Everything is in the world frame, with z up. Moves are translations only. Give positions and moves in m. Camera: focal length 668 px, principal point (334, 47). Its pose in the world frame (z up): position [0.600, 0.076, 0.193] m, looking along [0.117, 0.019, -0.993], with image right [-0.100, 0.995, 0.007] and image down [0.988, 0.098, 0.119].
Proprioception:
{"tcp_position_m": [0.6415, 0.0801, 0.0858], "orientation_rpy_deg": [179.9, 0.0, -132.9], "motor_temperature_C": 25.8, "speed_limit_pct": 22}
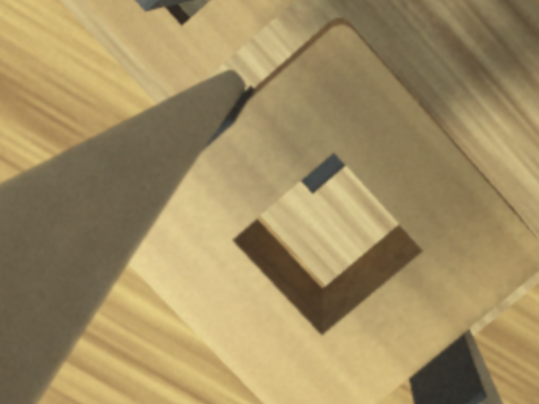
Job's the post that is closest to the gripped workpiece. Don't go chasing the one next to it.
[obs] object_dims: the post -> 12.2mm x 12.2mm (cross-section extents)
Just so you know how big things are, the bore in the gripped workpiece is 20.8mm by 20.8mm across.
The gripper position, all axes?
[0.6415, 0.0801, 0.0858]
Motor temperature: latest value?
25.8 C
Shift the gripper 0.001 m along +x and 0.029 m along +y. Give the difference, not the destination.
[0.0010, 0.0290, 0.0000]
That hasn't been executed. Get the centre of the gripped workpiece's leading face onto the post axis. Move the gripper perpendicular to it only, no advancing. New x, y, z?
[0.6387, 0.0771, 0.0858]
